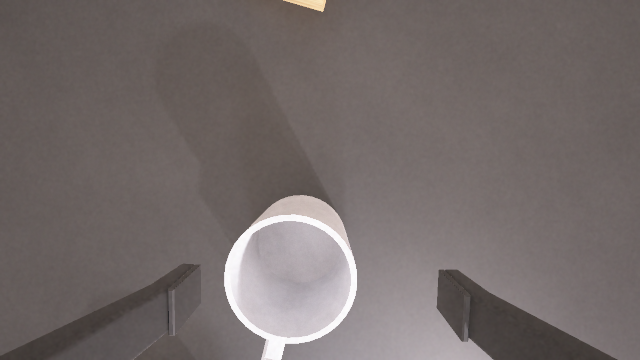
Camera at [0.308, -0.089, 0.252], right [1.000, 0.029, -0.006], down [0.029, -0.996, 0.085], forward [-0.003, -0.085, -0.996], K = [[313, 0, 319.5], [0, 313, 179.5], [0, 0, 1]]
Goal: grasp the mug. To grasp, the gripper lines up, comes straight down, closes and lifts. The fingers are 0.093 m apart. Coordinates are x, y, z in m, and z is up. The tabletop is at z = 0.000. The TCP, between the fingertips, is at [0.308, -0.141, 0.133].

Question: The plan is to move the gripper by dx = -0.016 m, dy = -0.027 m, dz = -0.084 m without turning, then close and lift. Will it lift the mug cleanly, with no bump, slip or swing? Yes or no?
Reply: Yes

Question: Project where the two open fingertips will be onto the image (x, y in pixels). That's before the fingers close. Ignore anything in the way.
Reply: [225, 270] and [364, 273]

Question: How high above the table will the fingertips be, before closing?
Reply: 0.048 m

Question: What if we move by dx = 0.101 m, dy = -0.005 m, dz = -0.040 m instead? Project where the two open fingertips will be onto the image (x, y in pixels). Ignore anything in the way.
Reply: [423, 266] and [602, 270]

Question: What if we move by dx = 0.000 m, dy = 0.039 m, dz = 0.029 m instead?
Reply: [162, 194] and [482, 200]

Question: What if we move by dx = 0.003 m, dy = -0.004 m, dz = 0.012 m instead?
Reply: [196, 308] and [457, 313]
